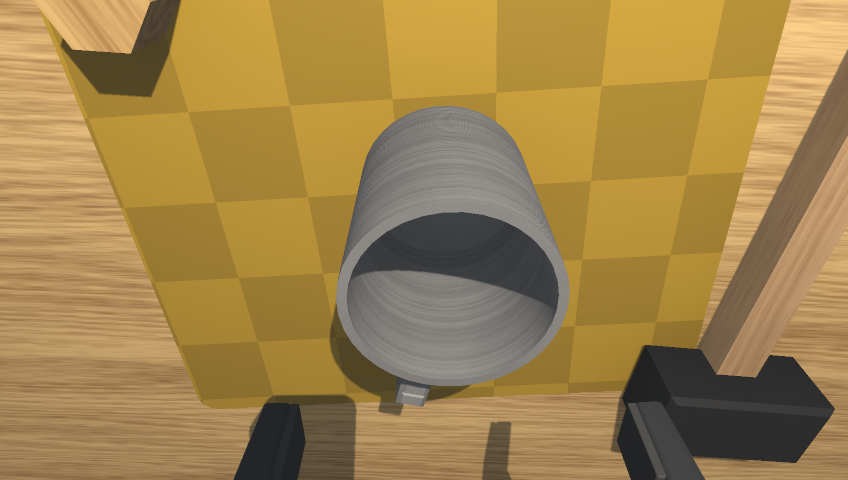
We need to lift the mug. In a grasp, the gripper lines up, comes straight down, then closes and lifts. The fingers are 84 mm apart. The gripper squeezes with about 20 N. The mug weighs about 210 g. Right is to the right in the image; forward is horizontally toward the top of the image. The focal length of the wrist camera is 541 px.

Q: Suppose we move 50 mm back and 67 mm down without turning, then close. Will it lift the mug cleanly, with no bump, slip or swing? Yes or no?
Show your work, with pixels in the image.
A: Open fingertips: [347, 370] and [548, 370]
Their height above the table: 66 mm
Way in: clear.
The fingers overlap it by 11 mm from their tips.
Width at the pads: 12 mm
Once gripped, the pads press on it head-on.
Weight: about 210 g
Center of mass: [443, 239], 50 mm horizontally from the middle of where it's gripped
The pads can hold that.
Answer: Yes
